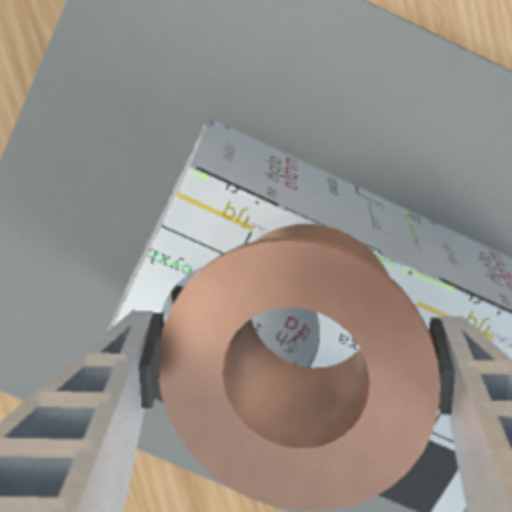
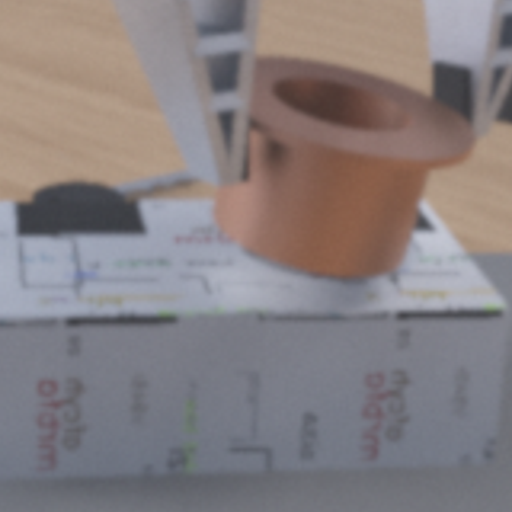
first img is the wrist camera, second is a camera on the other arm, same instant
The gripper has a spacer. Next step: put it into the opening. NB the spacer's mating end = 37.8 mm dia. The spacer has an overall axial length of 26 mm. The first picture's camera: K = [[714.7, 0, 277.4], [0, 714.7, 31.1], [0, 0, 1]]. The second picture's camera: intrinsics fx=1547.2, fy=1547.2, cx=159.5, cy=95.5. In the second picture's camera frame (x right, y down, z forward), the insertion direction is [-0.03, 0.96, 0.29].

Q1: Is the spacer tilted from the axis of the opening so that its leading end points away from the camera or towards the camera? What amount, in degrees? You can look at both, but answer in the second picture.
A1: Away, 0.8°
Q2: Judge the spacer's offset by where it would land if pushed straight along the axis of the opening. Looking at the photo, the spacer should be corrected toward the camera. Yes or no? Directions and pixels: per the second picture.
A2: No
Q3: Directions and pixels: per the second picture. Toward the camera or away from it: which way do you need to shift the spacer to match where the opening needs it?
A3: Away
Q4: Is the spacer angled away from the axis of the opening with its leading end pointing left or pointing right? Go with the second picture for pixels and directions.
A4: Left
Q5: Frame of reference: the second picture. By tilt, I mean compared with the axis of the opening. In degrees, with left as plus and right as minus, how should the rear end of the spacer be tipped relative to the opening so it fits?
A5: +9.8°
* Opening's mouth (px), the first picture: (239, 332)
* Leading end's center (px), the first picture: (310, 308)
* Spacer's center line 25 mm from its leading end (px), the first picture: (295, 374)
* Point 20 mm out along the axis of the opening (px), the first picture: (231, 393)
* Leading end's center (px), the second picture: (308, 231)
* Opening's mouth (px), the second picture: (328, 242)
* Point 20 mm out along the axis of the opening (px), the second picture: (334, 150)
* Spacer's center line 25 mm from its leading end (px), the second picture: (339, 109)
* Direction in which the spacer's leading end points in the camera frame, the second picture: [-0.20, 0.93, 0.31]
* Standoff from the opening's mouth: 10 mm
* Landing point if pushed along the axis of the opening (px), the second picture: (305, 281)
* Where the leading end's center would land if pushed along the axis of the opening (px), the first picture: (309, 281)
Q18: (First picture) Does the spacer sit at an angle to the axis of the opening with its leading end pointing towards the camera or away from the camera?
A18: Away
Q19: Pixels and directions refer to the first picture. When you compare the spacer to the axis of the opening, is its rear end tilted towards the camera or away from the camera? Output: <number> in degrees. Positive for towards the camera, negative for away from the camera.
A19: 6.5
